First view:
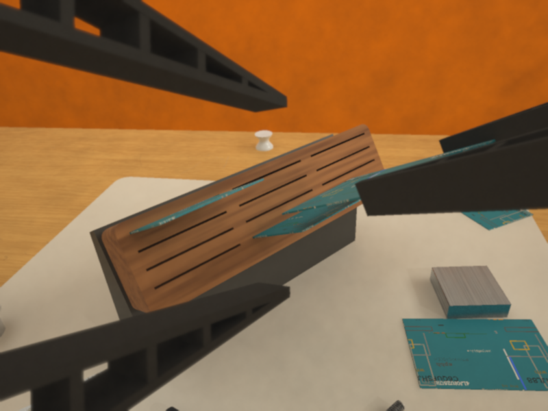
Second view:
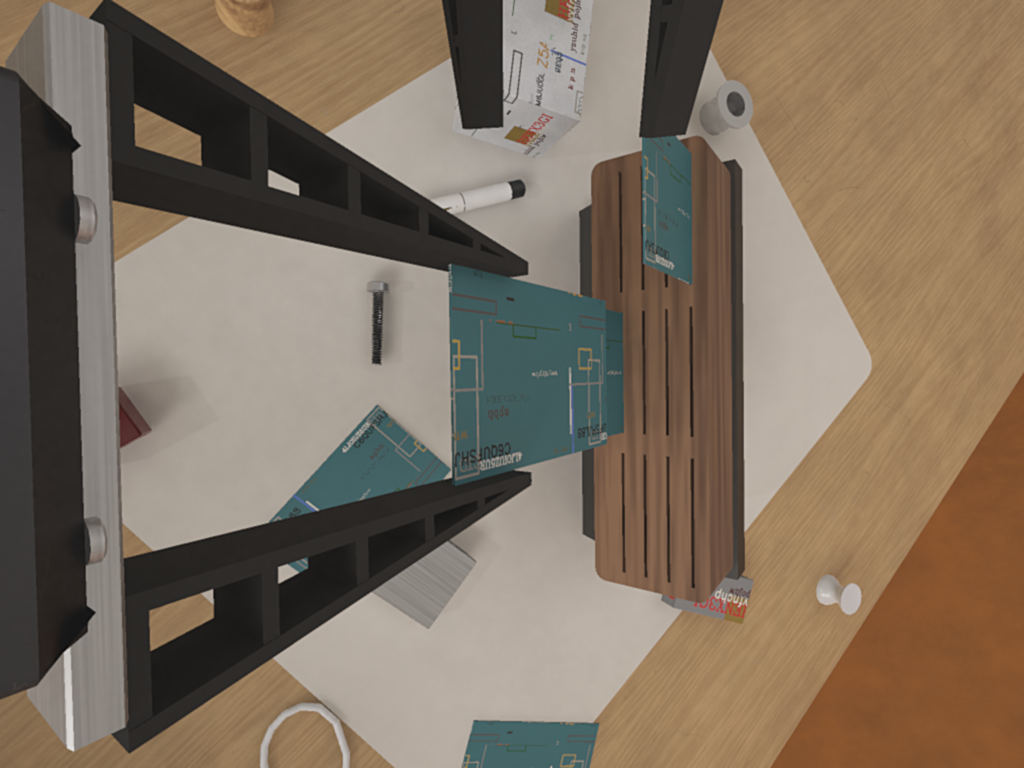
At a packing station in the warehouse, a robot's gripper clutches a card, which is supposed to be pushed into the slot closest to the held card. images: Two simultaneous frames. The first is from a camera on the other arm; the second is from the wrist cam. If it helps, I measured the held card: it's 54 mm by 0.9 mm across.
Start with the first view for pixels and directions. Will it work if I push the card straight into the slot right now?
Yes. It's lined up and straight, so slide it straight in.
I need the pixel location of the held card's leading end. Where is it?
(319, 195)
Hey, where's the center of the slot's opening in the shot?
(281, 205)
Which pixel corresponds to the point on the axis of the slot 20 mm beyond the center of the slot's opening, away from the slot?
(299, 200)
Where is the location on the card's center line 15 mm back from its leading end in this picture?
(337, 191)
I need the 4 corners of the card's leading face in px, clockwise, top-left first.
(283, 212), (350, 178), (351, 180), (284, 214)
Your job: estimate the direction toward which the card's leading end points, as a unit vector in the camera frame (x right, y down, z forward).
[-0.52, 0.13, 0.84]
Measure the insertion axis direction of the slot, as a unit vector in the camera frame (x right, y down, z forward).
[-0.52, 0.13, 0.85]
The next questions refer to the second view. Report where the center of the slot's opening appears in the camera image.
(643, 372)
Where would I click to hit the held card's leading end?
(605, 372)
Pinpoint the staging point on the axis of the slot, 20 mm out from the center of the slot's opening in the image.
(625, 372)
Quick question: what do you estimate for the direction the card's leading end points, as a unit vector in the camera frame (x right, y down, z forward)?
[0.58, -0.02, 0.81]
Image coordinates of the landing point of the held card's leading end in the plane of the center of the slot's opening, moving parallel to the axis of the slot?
(644, 372)
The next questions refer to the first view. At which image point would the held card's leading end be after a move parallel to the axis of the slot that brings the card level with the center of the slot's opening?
(281, 204)
